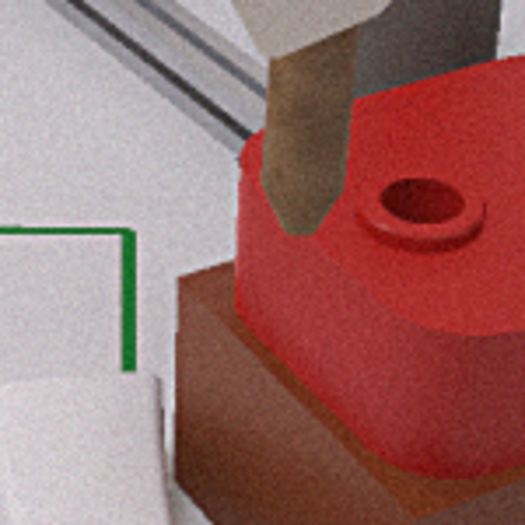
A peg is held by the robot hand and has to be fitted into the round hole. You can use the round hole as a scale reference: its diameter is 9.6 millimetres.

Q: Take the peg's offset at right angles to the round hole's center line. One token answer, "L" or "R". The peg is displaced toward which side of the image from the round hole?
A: L
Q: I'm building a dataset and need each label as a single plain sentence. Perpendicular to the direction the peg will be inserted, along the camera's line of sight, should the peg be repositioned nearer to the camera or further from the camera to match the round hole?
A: It should be repositioned further from the camera.
